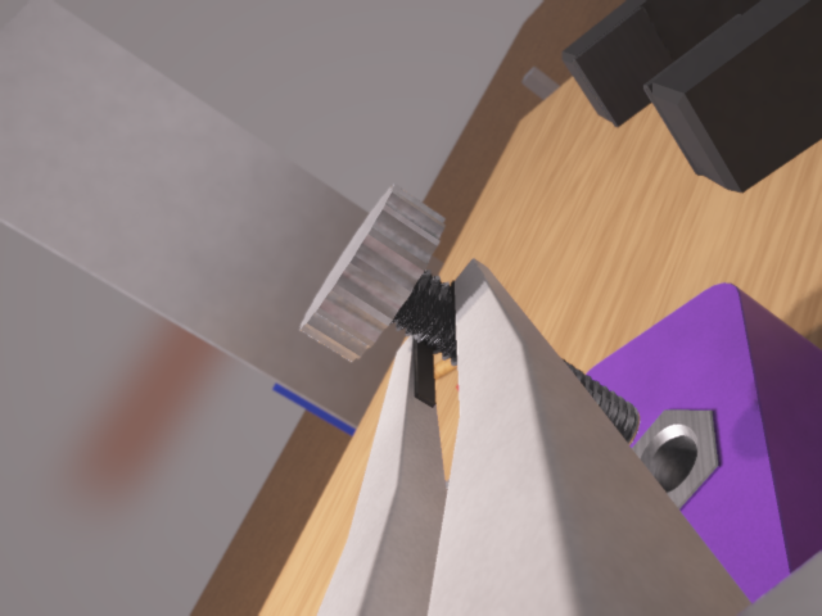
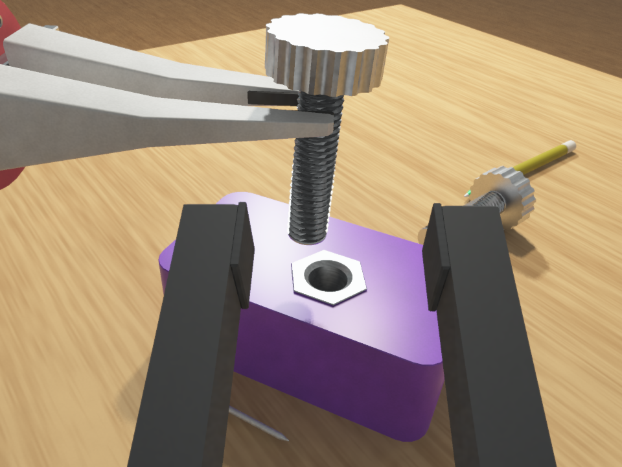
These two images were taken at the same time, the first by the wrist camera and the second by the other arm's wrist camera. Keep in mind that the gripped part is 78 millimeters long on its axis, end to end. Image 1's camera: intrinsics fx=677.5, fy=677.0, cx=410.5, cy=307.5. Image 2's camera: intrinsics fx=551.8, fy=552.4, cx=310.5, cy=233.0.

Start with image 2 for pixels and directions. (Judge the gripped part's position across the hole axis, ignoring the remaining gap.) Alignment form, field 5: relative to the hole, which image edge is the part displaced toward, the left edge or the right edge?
Left edge
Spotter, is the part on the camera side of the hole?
Yes
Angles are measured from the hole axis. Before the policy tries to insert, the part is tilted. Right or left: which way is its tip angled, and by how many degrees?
Left, 2 degrees
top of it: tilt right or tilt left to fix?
left
